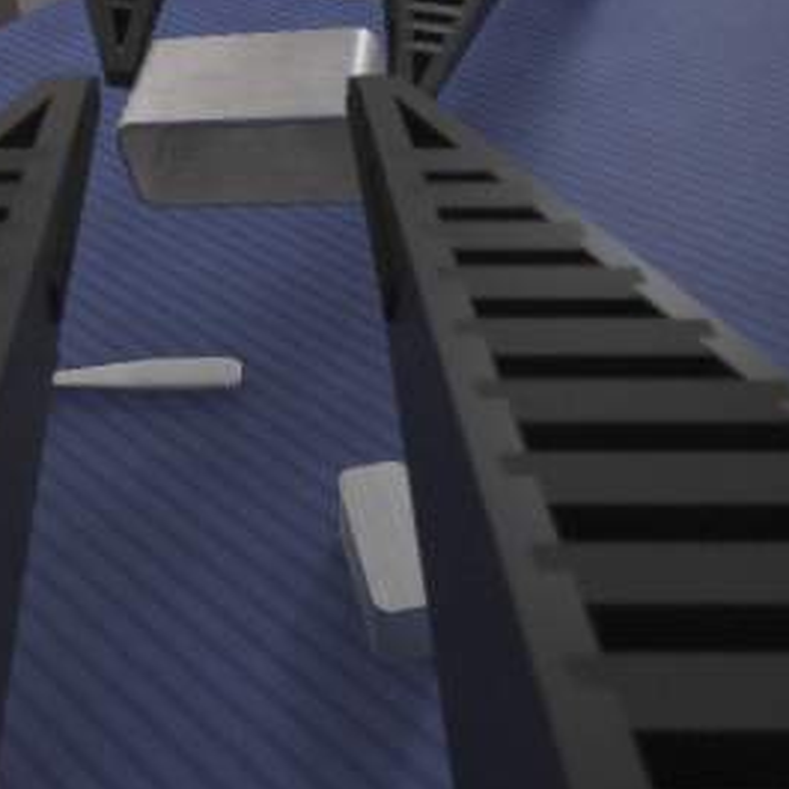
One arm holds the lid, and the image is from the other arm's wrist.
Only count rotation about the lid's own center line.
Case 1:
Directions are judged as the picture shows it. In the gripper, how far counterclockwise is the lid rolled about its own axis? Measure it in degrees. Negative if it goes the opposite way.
17
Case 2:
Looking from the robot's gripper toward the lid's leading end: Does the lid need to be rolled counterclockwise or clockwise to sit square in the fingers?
Counterclockwise
